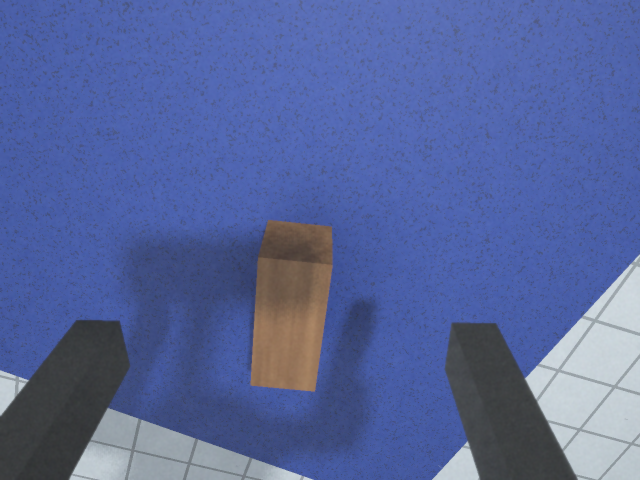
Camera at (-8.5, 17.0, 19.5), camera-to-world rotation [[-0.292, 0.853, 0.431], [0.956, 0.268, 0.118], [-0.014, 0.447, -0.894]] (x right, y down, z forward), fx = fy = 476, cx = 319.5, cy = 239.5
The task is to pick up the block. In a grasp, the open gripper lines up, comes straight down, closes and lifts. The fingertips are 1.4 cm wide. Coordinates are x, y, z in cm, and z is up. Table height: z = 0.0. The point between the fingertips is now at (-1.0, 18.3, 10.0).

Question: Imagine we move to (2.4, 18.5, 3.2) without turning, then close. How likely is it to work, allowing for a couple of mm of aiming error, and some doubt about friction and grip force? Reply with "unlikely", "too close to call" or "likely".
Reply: too close to call
